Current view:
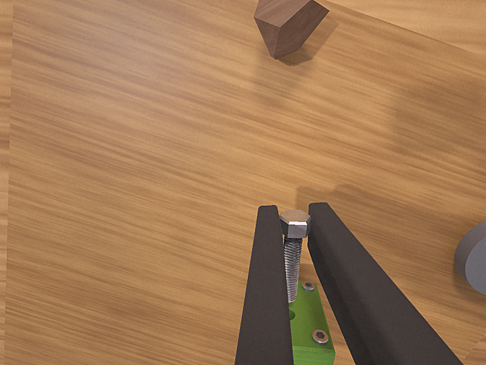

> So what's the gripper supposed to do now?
It's lined up and straight, so slide it straight in.
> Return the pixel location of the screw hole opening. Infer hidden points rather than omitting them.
x=285, y=313
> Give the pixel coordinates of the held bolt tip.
x=287, y=296
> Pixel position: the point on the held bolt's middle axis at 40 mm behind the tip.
x=294, y=219
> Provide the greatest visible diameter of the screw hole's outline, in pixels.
19 px
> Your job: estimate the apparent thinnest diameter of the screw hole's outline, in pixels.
14 px
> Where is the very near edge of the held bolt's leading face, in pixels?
x=287, y=302
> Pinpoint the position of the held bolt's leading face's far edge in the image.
x=288, y=290
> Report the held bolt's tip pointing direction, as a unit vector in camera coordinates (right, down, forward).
[-0.02, 0.94, 0.35]
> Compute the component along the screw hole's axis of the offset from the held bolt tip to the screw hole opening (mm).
9.7 mm
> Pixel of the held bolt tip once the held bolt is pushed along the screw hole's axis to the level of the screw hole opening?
x=285, y=313
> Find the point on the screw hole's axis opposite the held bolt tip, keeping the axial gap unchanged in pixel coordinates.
x=287, y=296
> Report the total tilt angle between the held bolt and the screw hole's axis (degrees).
1 degree
